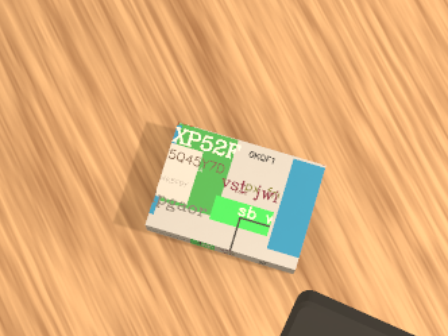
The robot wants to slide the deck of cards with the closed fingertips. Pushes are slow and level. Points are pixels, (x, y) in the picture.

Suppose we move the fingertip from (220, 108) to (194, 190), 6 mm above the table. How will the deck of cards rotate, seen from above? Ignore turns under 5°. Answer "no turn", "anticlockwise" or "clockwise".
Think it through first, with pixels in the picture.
In the picture, it goes mostly down.
The center of mass is at (235, 198).
The push's line passes left of the center of mass.
Pushing down, left of the center of mass, turns it counterclockwise.
Answer: anticlockwise
